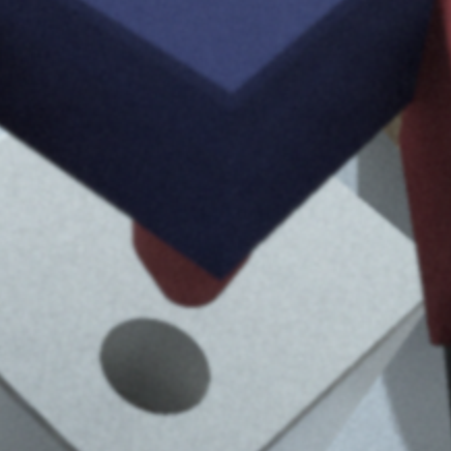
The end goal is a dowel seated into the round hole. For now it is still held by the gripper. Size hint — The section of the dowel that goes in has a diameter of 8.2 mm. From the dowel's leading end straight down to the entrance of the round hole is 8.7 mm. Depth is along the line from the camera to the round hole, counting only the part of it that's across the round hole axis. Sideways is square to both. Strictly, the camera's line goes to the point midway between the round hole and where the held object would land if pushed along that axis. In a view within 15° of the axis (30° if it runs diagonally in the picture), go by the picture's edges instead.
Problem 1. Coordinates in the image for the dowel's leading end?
(191, 281)
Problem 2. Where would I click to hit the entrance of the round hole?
(155, 365)
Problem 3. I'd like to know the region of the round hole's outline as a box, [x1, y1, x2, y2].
[99, 317, 210, 415]
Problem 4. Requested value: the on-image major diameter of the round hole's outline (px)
117
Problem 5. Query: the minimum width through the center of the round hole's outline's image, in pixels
90
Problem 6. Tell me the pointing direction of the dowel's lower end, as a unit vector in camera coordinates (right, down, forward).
[0.00, 0.67, 0.74]
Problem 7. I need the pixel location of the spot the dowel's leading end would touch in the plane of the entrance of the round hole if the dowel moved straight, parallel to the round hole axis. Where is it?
(153, 354)
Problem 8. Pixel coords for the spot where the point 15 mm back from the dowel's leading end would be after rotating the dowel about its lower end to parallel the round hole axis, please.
(267, 133)
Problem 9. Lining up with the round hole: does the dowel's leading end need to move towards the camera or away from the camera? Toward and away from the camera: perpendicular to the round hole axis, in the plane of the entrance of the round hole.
Towards
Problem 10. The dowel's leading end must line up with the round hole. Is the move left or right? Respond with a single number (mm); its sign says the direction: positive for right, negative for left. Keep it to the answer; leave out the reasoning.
0.5
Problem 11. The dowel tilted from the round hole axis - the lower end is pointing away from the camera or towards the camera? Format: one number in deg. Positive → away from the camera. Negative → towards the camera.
8.7
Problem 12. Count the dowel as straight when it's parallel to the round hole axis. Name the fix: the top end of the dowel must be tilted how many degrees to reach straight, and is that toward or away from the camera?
8.7 degrees away from the camera
